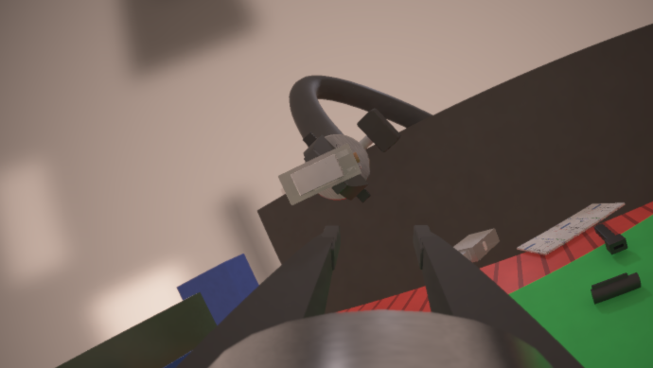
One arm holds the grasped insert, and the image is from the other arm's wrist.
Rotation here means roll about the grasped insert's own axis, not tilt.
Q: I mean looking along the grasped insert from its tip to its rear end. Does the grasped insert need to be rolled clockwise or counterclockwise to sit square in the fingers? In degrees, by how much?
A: 19.1 deg counterclockwise
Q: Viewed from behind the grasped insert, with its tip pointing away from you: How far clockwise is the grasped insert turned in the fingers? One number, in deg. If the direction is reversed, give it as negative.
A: -19.1
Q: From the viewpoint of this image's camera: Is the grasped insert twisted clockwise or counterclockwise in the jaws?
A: clockwise
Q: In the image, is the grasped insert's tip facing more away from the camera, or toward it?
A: toward
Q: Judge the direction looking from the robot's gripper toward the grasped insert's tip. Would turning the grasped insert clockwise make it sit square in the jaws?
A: yes
